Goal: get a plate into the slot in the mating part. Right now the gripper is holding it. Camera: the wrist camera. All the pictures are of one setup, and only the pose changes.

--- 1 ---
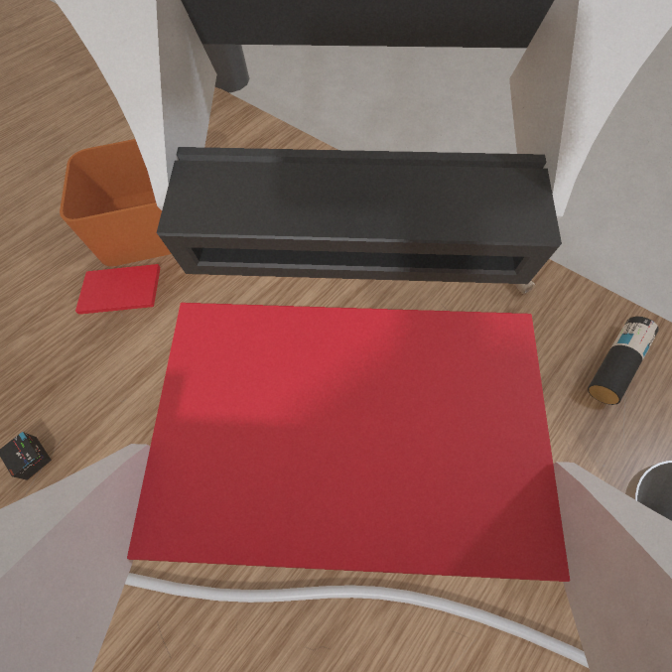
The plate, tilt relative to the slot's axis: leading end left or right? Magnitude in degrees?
0.0°
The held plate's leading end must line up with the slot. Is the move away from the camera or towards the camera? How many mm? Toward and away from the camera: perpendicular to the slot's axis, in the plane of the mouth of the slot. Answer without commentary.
0 mm
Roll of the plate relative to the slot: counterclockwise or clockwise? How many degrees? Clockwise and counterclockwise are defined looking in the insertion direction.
0.0°
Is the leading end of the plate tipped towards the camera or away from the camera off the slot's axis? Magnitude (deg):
0.0°
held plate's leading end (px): [353, 313]
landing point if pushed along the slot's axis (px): [355, 261]
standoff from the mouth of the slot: 12 mm

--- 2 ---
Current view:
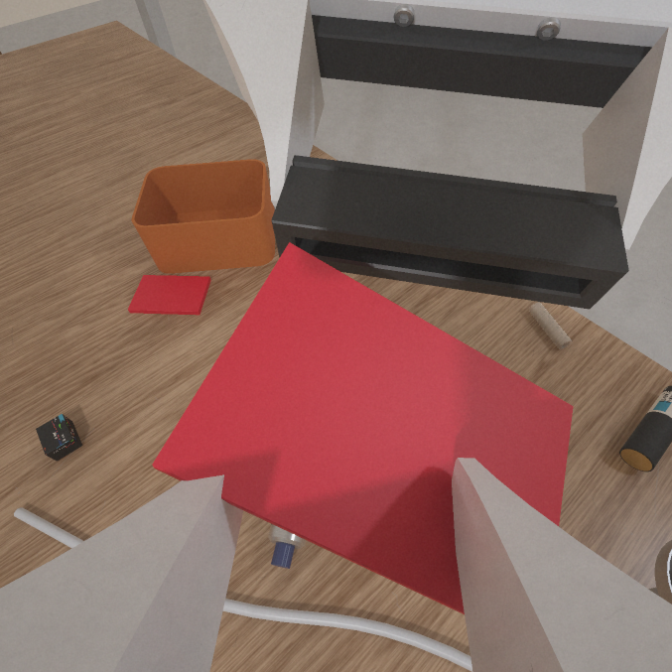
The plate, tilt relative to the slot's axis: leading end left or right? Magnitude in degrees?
10.7° right
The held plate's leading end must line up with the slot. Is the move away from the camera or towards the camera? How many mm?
4 mm away
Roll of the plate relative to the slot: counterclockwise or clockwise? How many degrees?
20.5° clockwise
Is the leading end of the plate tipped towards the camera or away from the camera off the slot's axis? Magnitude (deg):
4.1° away
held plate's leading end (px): [432, 332]
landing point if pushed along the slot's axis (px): [439, 257]
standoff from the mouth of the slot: 20 mm

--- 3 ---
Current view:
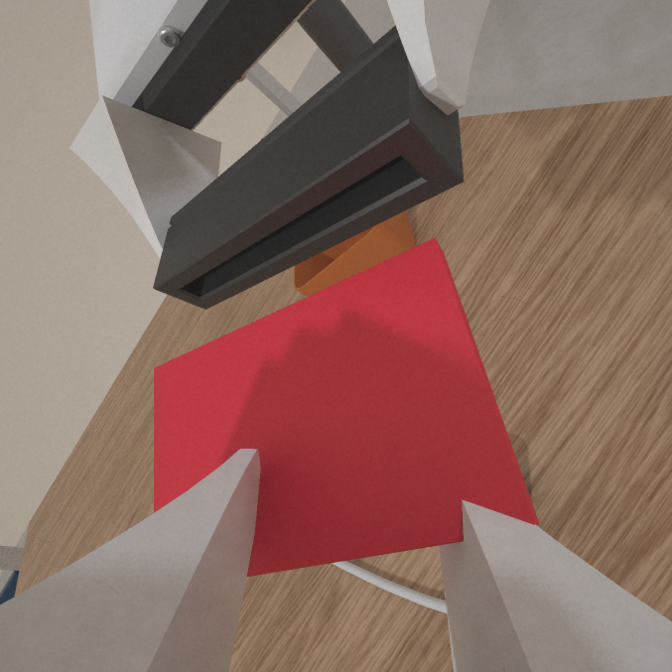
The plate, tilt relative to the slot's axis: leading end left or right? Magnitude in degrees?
12.9° left
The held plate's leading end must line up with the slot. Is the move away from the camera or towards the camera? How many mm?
2 mm towards
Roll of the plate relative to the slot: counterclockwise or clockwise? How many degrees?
13.4° clockwise
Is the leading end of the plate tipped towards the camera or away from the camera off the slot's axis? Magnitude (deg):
4.7° away
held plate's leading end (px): [280, 316]
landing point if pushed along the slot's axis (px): [287, 257]
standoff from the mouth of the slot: 14 mm

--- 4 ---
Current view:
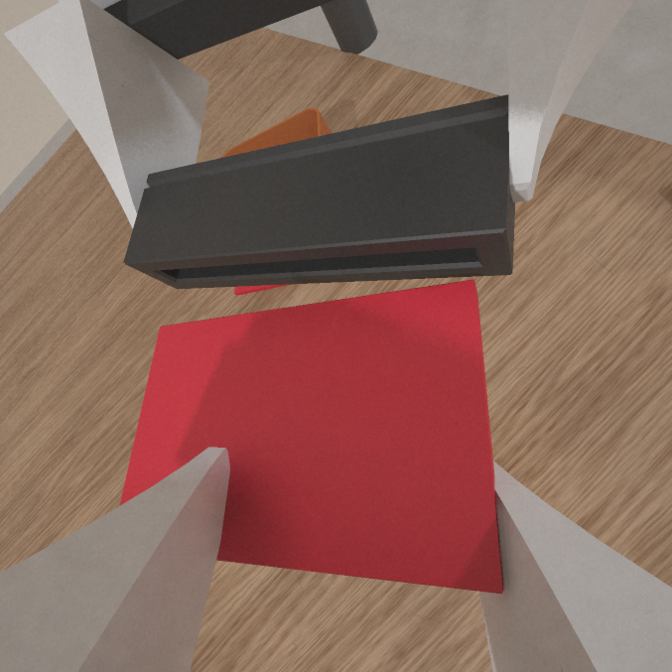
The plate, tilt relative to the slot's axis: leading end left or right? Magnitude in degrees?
3.9° left
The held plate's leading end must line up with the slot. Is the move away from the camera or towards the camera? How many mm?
4 mm towards
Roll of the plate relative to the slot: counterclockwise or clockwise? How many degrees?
1.8° clockwise
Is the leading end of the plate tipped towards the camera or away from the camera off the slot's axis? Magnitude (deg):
8.8° away
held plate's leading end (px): [298, 311]
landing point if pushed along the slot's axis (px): [304, 278]
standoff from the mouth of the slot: 7 mm
